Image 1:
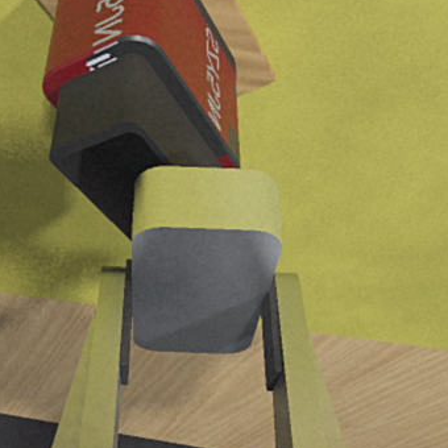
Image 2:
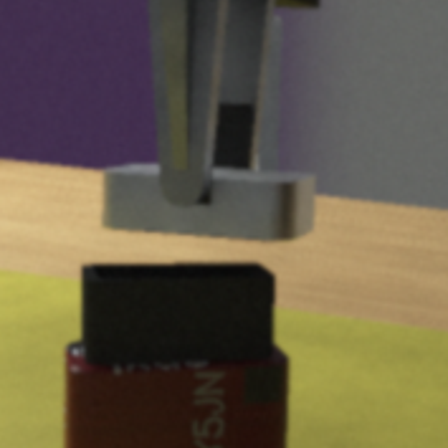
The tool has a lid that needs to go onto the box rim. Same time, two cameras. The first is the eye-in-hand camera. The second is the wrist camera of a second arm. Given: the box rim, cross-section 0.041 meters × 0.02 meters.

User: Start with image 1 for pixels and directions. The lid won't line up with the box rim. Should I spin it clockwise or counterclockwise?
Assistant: Spin it 31° counterclockwise.

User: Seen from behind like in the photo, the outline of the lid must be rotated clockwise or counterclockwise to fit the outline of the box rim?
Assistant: counterclockwise

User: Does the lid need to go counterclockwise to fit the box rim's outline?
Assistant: Yes

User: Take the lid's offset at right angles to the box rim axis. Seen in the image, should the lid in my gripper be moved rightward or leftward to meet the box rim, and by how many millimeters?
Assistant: Leftward, 11.0 mm

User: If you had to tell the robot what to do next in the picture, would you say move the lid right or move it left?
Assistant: I'd say move it left.

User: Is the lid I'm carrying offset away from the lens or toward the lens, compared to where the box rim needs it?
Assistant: It's offset away from the lens.
